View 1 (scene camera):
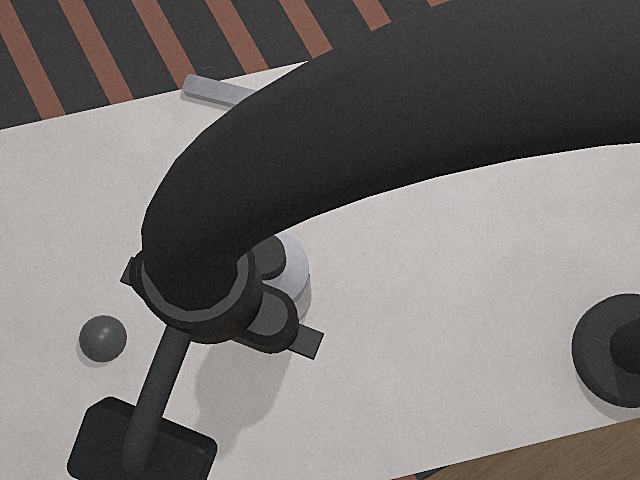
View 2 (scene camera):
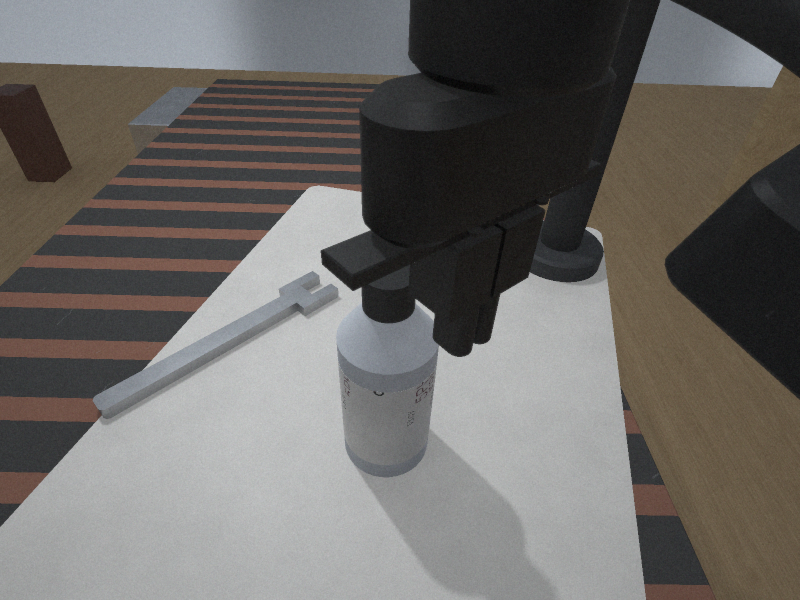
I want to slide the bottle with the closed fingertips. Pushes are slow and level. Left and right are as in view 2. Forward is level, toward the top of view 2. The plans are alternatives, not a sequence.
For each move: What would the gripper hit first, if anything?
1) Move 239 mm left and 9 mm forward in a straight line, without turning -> Nothing
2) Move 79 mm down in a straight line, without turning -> Nothing
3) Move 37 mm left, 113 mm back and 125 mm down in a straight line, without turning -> Nothing
